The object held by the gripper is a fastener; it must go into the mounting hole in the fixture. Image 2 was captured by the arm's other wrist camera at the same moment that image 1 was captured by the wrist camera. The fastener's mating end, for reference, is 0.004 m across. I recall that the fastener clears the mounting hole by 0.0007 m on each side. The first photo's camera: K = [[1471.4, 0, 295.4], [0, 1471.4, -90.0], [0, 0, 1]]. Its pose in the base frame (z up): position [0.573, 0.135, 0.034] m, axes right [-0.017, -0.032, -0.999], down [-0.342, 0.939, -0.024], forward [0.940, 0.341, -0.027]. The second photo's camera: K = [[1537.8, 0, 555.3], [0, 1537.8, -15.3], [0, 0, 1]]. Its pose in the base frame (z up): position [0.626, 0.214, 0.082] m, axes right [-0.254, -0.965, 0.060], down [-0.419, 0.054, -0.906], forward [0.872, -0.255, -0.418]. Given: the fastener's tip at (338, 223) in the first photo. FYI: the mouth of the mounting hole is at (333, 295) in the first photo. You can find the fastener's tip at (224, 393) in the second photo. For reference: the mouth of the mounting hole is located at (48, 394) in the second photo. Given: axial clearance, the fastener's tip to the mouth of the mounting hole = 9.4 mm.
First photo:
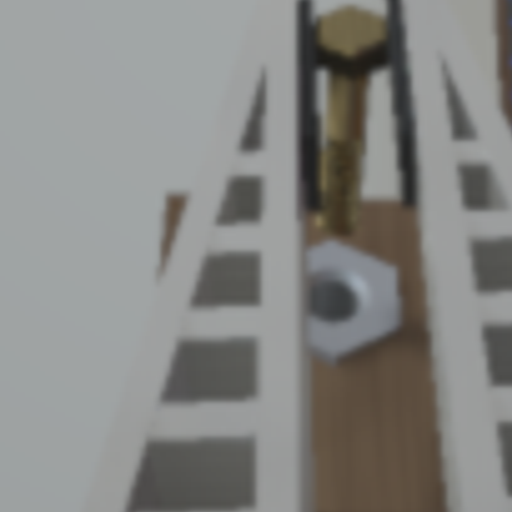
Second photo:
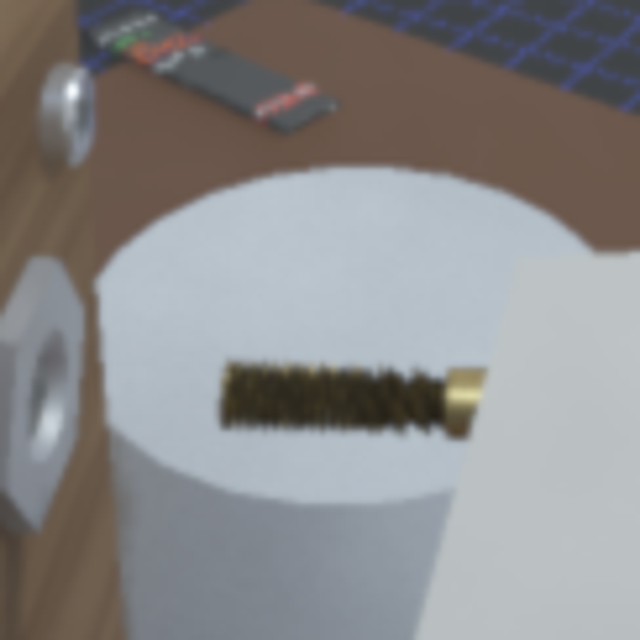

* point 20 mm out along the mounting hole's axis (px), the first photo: (344, 146)
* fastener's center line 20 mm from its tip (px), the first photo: (350, 61)
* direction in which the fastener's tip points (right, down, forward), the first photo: [-0.03, 0.83, 0.56]
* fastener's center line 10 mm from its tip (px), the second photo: (406, 401)
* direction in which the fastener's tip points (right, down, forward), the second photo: [-1.00, -0.05, -0.03]
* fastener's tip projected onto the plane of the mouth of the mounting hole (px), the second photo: (52, 386)
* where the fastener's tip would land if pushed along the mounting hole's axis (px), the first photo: (333, 290)
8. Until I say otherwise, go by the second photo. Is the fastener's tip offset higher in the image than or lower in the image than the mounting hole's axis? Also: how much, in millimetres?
0 mm
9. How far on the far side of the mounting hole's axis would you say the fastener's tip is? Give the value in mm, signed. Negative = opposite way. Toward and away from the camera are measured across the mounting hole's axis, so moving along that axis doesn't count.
1
